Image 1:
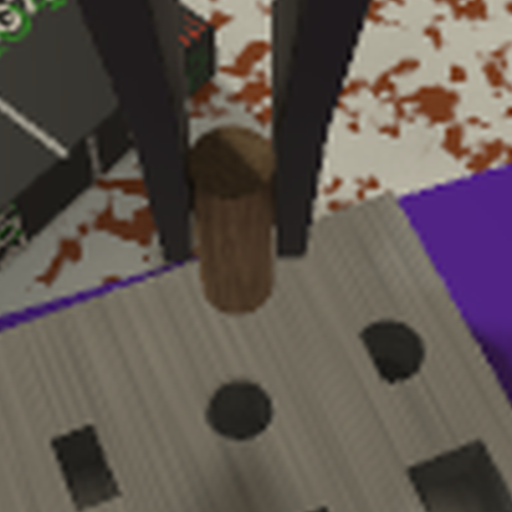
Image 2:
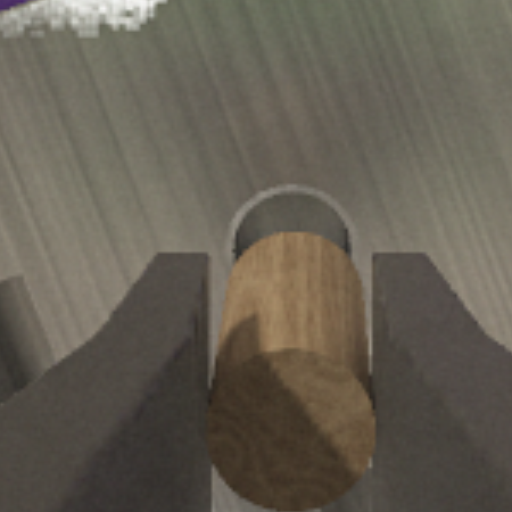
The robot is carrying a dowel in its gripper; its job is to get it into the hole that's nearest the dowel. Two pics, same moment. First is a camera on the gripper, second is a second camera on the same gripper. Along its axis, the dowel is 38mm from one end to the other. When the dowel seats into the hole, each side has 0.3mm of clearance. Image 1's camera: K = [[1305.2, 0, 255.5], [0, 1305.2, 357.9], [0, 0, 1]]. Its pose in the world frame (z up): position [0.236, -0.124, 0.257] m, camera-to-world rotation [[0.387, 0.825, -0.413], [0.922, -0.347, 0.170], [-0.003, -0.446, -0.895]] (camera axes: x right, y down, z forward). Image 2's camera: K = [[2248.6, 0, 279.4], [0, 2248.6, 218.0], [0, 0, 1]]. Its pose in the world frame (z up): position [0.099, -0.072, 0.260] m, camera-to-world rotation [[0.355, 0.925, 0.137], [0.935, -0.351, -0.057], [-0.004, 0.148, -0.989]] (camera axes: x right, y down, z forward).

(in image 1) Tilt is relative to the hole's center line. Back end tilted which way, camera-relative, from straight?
Toward the camera.

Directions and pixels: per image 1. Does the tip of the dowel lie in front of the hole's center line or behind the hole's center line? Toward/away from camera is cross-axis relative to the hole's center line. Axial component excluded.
behind

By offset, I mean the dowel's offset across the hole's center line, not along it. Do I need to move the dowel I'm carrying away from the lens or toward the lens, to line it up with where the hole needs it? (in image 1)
I need to move it toward the lens.

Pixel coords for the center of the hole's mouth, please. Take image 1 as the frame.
(240, 408)

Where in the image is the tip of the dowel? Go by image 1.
(237, 282)

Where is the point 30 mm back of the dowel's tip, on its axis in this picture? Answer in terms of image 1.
(232, 192)

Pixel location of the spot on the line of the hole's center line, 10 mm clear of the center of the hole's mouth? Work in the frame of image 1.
(239, 386)

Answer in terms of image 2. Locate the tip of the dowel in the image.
(294, 299)

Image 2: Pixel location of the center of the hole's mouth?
(292, 252)

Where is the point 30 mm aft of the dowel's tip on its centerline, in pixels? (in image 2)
(291, 397)

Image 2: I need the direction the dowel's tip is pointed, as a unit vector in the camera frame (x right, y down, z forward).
[0.01, -0.21, 0.98]

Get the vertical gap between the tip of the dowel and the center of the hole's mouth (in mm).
44 mm

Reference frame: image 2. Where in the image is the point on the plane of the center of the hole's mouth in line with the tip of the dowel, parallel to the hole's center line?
(293, 223)

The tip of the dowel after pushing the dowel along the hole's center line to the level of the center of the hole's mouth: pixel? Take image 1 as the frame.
(240, 393)

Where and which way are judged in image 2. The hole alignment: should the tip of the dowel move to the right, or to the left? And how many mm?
0 mm
